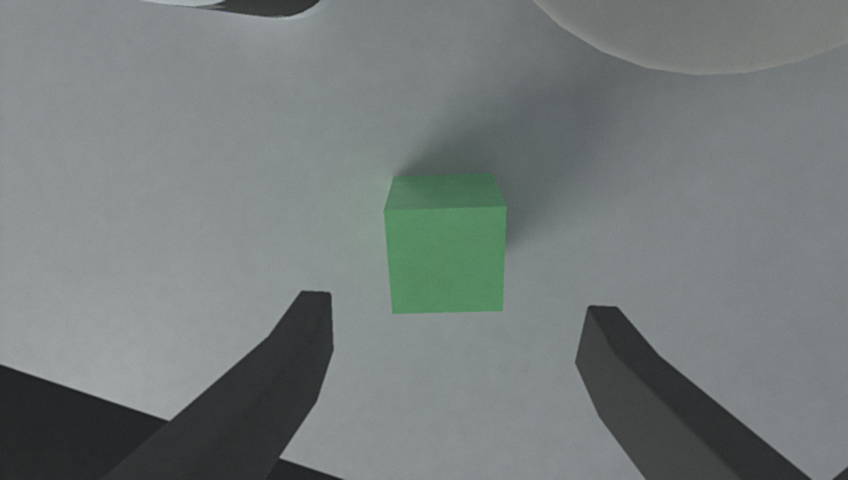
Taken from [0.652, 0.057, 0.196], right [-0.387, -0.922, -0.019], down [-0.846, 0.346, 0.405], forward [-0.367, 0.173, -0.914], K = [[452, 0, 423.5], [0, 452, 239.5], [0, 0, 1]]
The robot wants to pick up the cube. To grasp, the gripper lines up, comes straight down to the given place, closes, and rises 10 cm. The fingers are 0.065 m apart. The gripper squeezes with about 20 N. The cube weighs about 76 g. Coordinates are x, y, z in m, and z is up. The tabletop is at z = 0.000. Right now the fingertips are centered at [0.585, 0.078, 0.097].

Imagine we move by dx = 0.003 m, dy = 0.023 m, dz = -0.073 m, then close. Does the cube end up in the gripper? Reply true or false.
false

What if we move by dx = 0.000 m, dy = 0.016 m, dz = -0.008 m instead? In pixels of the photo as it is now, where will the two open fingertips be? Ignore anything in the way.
[288, 325] and [517, 337]

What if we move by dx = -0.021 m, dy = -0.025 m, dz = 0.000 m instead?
[452, 354] and [693, 366]
